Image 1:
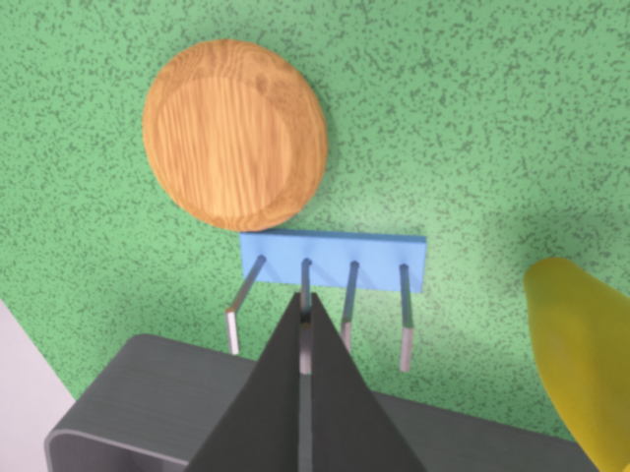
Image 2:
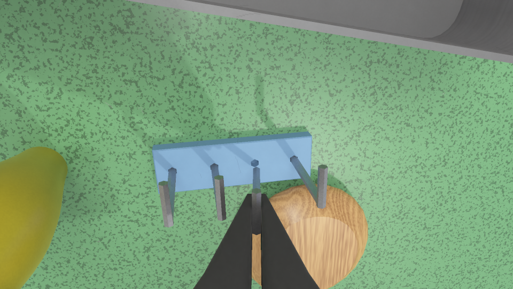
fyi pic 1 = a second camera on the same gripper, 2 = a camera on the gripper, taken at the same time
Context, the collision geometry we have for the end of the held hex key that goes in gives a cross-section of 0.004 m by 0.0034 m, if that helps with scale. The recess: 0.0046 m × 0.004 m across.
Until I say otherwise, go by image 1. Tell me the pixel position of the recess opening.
[307, 261]
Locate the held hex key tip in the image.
[305, 263]
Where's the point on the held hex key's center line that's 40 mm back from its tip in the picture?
[305, 318]
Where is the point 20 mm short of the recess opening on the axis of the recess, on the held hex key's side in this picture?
[298, 285]
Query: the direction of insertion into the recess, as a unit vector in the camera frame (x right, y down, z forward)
[0.17, -0.42, 0.89]
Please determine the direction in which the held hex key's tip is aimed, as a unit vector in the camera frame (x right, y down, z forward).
[0.00, -0.41, 0.91]
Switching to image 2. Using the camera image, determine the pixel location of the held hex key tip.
[256, 169]
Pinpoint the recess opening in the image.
[254, 163]
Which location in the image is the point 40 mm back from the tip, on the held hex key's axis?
[256, 216]
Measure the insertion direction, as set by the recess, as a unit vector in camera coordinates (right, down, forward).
[-0.17, -0.38, 0.91]
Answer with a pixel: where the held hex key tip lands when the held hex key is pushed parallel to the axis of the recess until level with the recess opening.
[255, 166]
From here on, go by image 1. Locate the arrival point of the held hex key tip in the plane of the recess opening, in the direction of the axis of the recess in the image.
[307, 258]
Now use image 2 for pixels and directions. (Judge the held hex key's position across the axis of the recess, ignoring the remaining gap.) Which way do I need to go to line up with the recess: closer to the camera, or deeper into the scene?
Closer to the camera.
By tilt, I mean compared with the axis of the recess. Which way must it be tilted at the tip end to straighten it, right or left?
left
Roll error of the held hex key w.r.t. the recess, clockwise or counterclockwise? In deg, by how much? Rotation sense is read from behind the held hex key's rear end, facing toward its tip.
Unclear from this view: probably between 26 degrees clockwise and 3 degrees counterclockwise. I'd look again from closer, or from another side.
